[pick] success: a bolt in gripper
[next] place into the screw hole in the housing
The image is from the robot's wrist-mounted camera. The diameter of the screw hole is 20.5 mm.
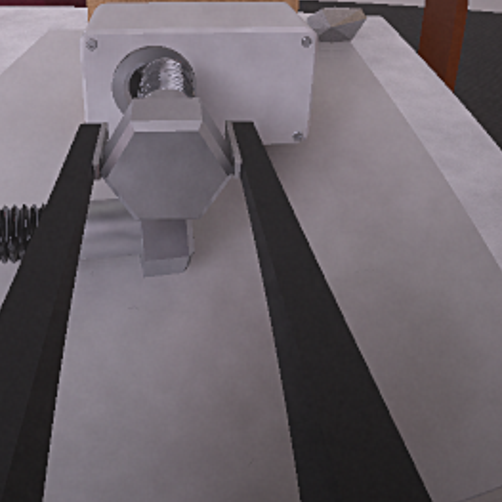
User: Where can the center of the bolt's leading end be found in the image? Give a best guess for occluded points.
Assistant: (165, 81)
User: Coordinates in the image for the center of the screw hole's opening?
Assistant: (154, 88)
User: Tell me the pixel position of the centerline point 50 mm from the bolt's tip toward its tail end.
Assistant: (166, 147)
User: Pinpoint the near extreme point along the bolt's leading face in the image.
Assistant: (166, 58)
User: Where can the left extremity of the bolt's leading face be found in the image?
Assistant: (141, 81)
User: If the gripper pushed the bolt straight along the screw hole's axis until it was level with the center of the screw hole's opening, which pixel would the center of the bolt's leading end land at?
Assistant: (165, 73)
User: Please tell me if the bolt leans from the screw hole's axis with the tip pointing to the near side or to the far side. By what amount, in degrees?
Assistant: 0°
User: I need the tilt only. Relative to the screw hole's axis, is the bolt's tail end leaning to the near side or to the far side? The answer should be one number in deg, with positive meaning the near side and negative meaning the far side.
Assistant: 0
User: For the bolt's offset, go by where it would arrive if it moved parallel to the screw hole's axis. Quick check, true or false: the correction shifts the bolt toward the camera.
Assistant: False
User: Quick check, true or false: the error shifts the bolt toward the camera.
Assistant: True
